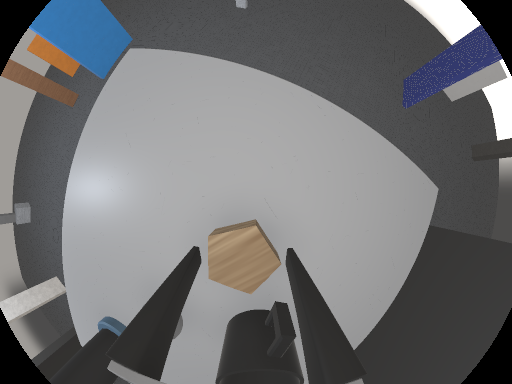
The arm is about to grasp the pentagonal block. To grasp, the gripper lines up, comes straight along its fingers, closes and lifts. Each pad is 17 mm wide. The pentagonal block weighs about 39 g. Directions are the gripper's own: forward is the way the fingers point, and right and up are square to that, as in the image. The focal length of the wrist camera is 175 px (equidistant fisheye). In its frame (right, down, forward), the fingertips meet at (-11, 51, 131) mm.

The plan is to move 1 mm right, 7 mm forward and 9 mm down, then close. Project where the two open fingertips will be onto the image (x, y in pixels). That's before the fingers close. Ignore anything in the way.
(205, 258) and (285, 259)

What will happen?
It's held firmly, and lifts cleanly.
